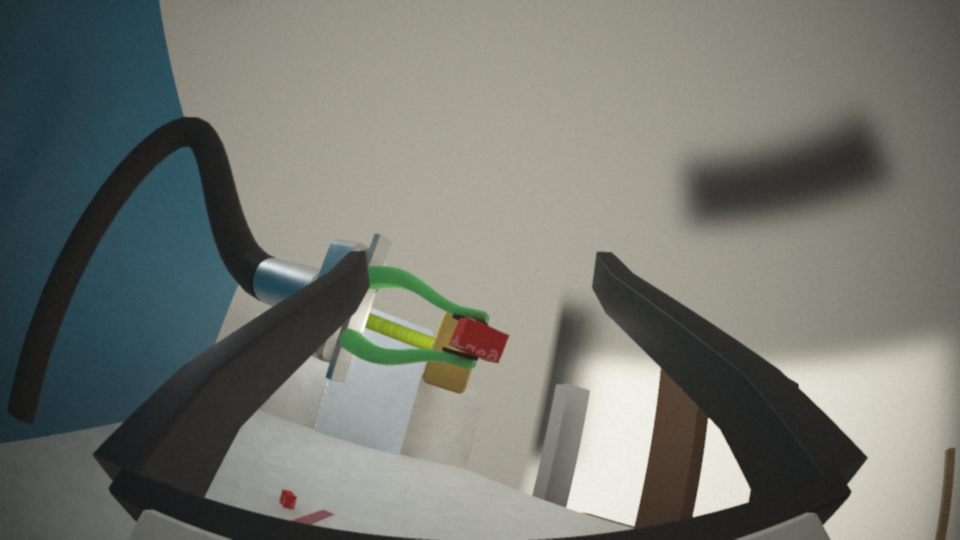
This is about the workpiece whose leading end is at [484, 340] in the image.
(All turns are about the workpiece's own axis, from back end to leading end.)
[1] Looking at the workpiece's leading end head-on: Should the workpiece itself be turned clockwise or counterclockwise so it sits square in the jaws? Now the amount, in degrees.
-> counterclockwise, 5 degrees
